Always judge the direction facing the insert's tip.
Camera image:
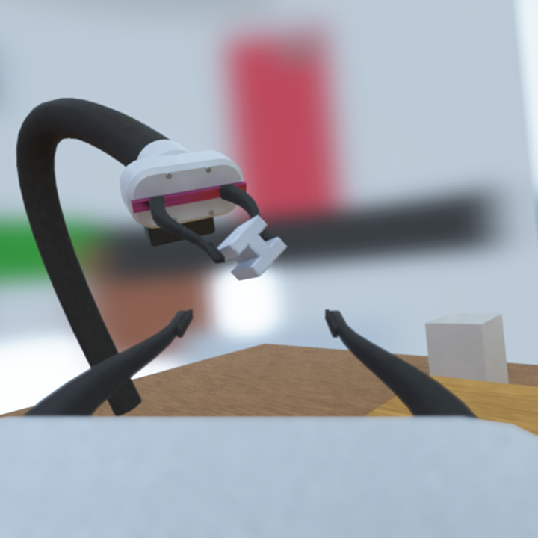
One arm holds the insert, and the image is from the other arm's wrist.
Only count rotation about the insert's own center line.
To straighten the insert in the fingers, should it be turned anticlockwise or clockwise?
Clockwise
